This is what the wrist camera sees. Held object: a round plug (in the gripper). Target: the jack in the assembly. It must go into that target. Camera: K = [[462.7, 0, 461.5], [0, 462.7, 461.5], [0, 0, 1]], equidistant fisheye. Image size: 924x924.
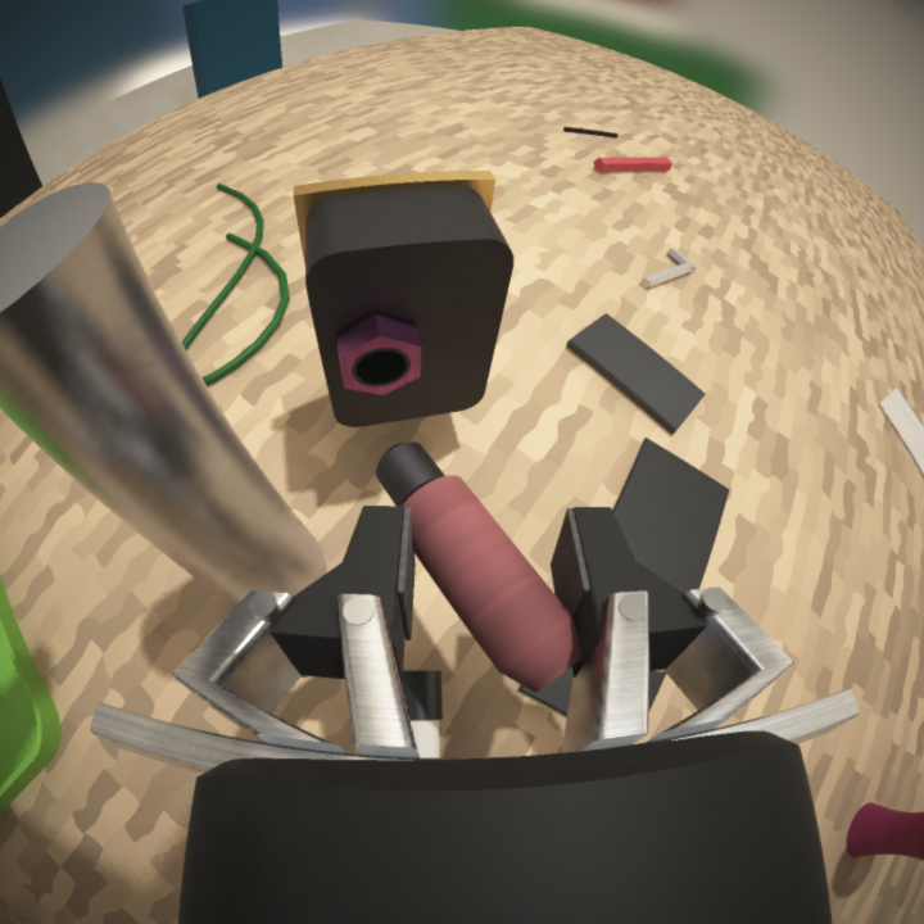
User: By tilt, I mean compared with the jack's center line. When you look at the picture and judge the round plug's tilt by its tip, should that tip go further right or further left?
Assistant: The tip should go further right.
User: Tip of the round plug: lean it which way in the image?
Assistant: Right
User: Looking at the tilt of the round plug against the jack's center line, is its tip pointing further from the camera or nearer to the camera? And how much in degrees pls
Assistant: Further, 6°
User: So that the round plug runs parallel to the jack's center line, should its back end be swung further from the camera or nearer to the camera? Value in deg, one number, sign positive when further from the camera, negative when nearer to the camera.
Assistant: 6
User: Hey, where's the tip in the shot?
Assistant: (395, 456)
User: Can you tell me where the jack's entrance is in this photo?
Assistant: (381, 367)
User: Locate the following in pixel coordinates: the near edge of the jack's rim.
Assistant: (378, 351)
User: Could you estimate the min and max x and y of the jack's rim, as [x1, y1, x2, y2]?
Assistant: [356, 350, 406, 383]
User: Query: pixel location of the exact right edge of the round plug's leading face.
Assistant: (412, 447)
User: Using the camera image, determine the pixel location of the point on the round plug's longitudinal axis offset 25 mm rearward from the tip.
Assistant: (460, 545)
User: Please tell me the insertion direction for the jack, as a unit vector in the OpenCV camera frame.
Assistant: [-0.24, -0.87, 0.44]
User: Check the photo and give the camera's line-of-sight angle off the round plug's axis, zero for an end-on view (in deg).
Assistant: 58°
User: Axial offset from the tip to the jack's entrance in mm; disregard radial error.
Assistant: 24.9 mm
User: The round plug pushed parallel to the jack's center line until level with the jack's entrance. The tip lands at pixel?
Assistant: (379, 369)
